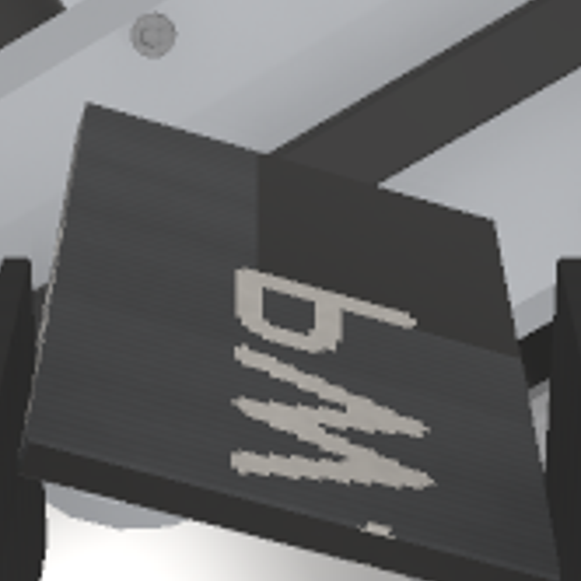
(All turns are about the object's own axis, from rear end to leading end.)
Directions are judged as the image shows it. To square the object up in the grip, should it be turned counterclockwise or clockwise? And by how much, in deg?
counterclockwise, 18°

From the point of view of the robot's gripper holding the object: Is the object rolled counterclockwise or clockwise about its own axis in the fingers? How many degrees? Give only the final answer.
clockwise, 18°
